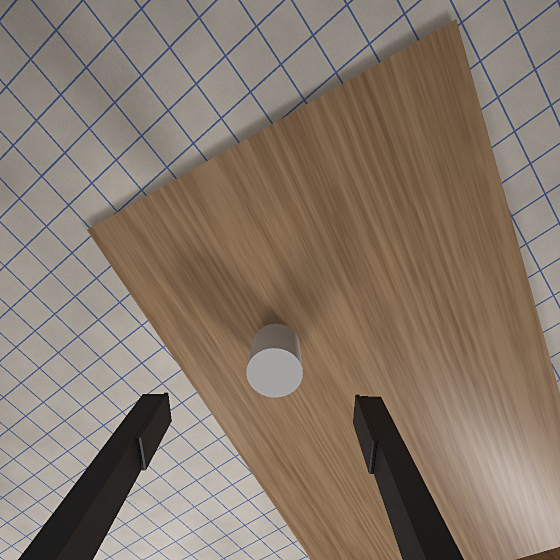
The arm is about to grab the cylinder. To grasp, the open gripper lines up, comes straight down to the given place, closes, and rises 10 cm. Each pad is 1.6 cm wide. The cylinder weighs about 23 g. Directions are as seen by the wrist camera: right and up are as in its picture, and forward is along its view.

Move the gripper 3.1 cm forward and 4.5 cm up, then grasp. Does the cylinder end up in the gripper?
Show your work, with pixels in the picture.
Open fingertips: [191, 305] and [339, 305]
Their height above the table: 1.8 cm
Way in: clear.
Between the pads: nothing. They close 1.2 cm to the side of it.
Answer: No.

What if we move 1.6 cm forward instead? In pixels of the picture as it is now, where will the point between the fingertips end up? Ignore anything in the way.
[263, 392]

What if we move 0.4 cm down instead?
[261, 416]
